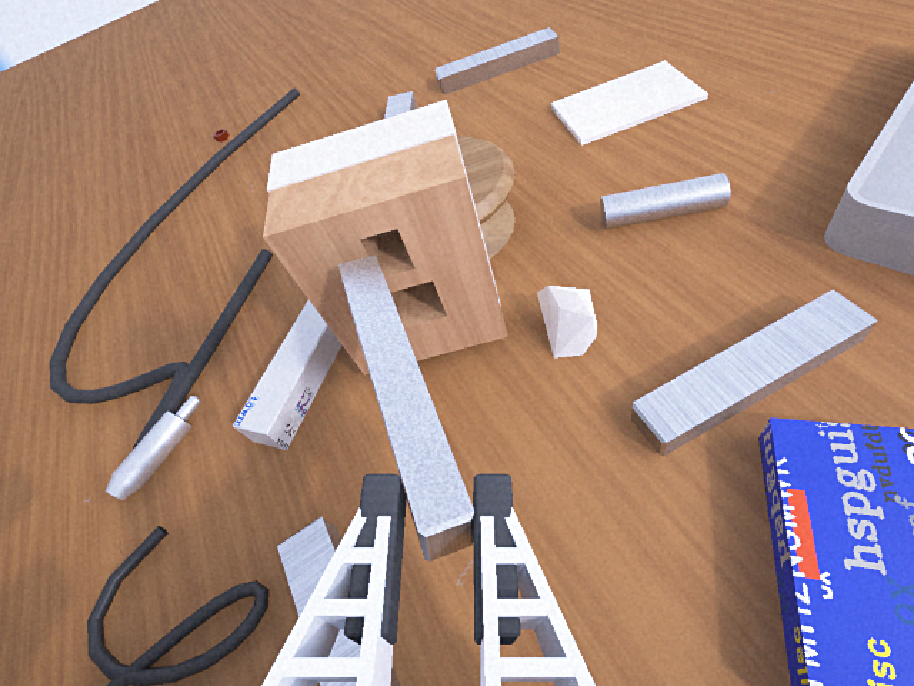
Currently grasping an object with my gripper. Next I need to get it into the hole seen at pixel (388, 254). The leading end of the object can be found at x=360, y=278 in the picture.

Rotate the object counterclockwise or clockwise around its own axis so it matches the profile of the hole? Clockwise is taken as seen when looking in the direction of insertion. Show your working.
Across its leading end, its midline runs from x=346, y=281 to x=375, y=274
Matched to the hole, that would run from x=347, y=284 to x=374, y=272
So it's rolled about 13° clockwise
So: counterclockwise
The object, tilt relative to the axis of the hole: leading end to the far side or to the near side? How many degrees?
far side, 4°
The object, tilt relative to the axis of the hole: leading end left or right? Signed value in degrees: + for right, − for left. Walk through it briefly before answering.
Leading end at x=360, y=278
50 mm back along its center line: x=403, y=405
If it were straight, that would be at x=366, y=418
The difference has a component of 38.4 px right
At about 4.06 px/mm, that's 38.4 / 4.06 = 9.5 mm
Its back end leans asin(9.5 / 50) = 11° that way, so its leading end points left
So: -11
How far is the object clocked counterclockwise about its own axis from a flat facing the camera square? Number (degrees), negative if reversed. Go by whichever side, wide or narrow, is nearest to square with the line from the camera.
-4
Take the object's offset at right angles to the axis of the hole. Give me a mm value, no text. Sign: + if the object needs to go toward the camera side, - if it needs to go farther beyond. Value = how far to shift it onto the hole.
4.5
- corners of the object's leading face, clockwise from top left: x=341, y=263, x=371, y=256, x=378, y=291, x=350, y=298
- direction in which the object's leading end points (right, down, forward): [-0.34, -0.70, 0.62]
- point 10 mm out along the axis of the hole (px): x=390, y=276
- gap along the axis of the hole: 5.4 mm
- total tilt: 12°
